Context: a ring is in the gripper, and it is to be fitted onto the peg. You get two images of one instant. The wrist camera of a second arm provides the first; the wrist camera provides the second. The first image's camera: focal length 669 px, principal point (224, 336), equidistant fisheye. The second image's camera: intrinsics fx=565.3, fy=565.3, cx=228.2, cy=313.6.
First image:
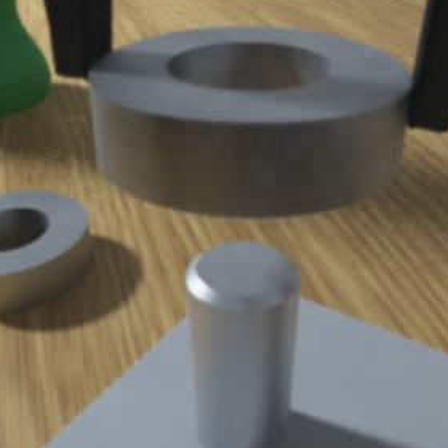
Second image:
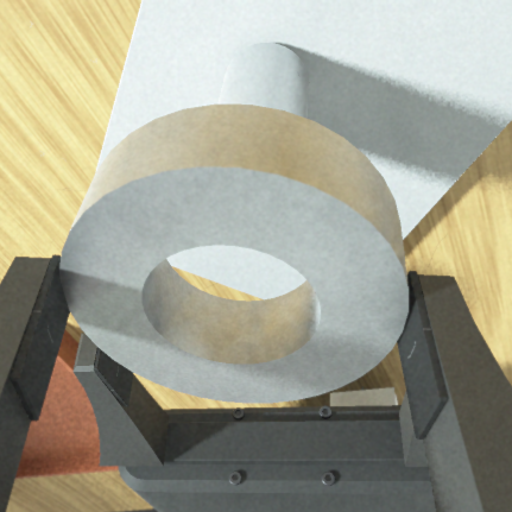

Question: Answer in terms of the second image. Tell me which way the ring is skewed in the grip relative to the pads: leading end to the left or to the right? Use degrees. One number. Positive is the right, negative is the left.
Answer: 4.5
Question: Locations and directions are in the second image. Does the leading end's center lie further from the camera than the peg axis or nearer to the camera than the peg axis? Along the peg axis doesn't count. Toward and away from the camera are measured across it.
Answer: nearer
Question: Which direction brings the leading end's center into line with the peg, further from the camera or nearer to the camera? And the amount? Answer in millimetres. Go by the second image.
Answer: further, 6.1 mm
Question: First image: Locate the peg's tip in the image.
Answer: (243, 267)
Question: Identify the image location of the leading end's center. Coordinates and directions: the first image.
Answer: (249, 143)
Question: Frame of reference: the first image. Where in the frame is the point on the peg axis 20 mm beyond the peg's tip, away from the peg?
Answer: (244, 183)
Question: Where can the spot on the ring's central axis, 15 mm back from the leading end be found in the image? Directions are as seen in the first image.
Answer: (250, 72)
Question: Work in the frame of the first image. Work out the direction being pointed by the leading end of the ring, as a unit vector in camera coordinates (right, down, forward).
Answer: [0.01, 0.76, 0.65]
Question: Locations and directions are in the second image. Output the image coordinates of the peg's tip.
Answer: (251, 190)
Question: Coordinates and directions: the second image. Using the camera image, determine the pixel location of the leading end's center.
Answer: (240, 246)
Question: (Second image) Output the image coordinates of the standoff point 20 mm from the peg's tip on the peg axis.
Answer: (242, 249)
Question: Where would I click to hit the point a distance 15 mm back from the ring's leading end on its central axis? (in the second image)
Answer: (231, 303)
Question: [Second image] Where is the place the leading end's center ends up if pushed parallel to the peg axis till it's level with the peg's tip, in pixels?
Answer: (251, 168)
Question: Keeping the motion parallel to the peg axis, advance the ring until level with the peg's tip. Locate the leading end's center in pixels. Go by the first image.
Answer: (247, 251)
